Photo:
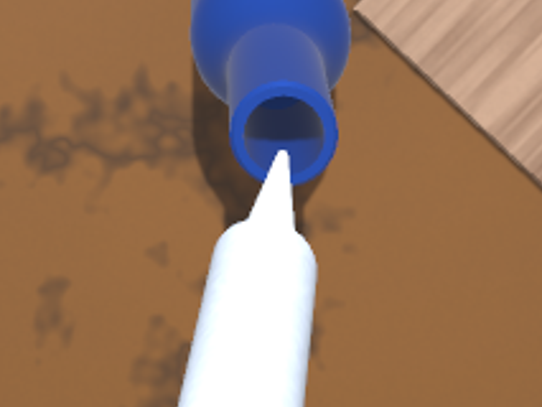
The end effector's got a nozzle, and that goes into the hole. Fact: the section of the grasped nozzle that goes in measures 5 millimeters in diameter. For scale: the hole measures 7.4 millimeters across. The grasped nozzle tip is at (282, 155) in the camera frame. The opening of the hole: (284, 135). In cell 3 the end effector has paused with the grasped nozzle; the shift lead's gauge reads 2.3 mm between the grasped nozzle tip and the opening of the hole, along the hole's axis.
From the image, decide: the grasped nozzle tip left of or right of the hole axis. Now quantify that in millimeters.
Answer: 0.4 mm left
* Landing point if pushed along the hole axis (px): (281, 145)
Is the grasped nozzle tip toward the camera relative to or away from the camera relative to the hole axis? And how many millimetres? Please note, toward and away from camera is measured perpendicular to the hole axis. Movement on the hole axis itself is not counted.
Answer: 0.8 mm away
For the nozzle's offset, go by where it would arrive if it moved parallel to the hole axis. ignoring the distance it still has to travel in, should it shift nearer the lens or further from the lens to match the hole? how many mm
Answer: nearer the lens, 0.8 mm
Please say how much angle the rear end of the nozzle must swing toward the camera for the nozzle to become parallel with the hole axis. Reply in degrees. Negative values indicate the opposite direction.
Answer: +5
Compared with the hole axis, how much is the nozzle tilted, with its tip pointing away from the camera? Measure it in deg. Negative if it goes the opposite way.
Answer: -5
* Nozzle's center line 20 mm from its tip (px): (260, 291)
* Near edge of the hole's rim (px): (278, 96)
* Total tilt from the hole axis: 10°
